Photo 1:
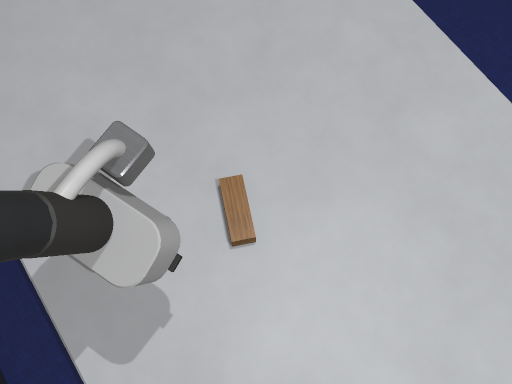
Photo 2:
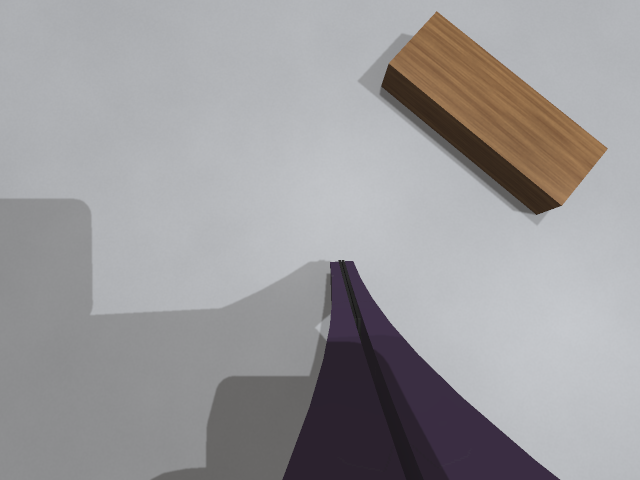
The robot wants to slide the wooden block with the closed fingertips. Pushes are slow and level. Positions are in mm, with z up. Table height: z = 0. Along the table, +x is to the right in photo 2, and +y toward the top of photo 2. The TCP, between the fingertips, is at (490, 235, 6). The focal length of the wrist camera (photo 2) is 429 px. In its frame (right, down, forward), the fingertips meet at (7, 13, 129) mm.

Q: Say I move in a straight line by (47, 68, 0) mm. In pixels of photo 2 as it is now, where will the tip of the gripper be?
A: (486, 73)

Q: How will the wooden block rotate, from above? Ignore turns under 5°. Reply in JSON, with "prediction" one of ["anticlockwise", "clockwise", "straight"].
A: {"prediction": "clockwise"}

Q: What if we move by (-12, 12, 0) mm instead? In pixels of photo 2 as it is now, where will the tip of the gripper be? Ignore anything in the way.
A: (303, 242)

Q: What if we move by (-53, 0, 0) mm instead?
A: (164, 281)
